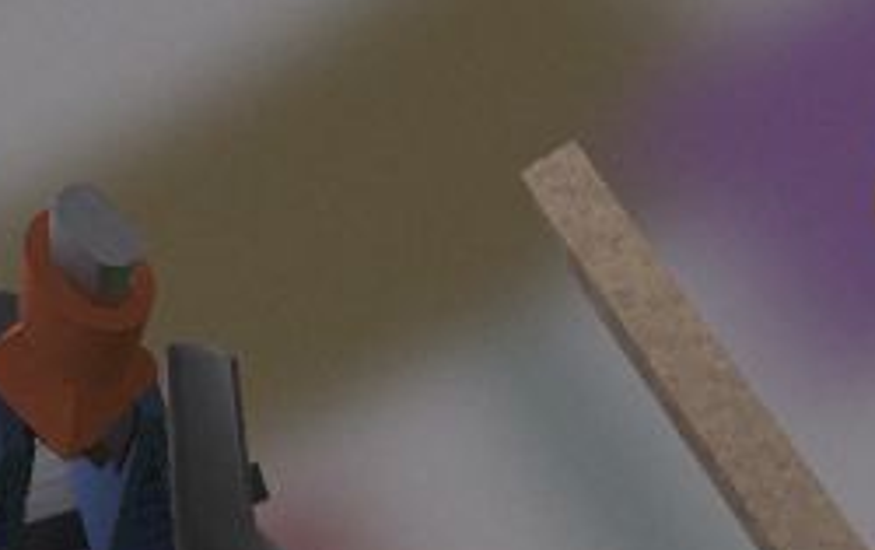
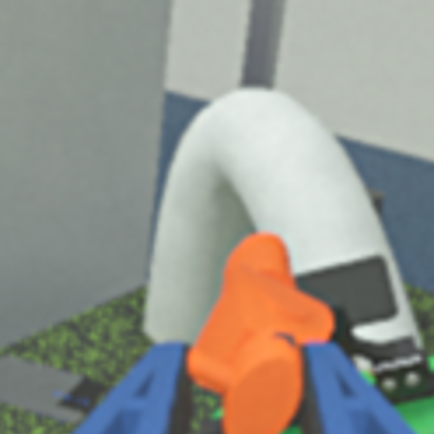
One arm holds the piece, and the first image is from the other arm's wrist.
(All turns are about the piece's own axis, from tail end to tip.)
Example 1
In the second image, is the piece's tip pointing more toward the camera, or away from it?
away

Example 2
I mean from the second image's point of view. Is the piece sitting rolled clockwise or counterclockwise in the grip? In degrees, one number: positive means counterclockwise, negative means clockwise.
-27
